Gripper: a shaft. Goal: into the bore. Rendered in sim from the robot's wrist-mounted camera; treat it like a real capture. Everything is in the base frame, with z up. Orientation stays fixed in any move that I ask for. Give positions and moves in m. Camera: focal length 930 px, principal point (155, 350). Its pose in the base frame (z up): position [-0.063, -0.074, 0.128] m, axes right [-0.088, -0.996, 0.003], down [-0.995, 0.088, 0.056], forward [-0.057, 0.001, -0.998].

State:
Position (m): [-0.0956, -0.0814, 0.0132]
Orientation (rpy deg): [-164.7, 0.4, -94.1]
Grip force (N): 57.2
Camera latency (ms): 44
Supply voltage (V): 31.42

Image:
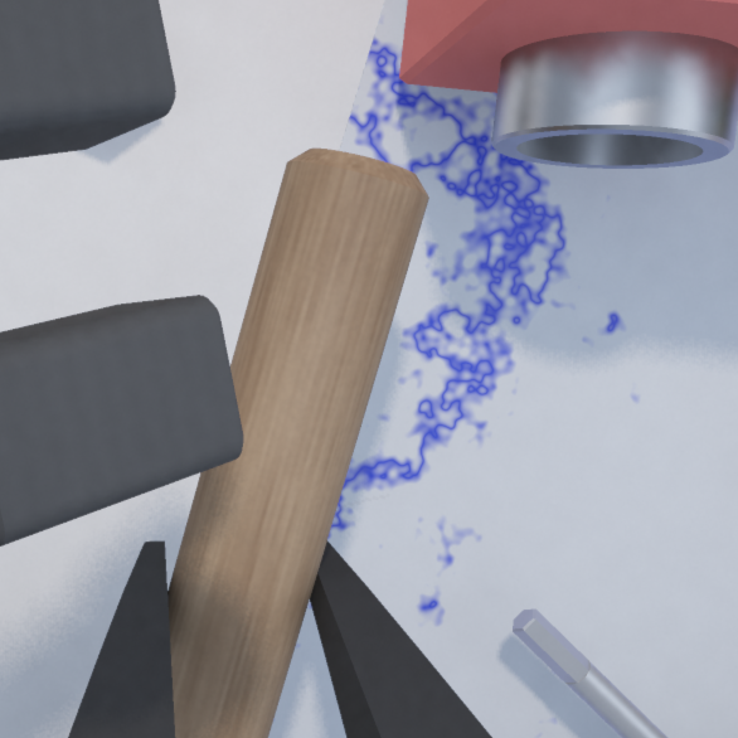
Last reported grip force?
57.2 N
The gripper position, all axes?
[-0.0956, -0.0814, 0.0132]
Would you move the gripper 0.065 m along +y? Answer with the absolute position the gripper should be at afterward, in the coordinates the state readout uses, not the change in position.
[-0.0956, -0.0164, 0.0132]
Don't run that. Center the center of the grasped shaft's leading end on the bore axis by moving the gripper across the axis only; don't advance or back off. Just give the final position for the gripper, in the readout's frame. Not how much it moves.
[-0.1006, -0.1083, 0.0122]
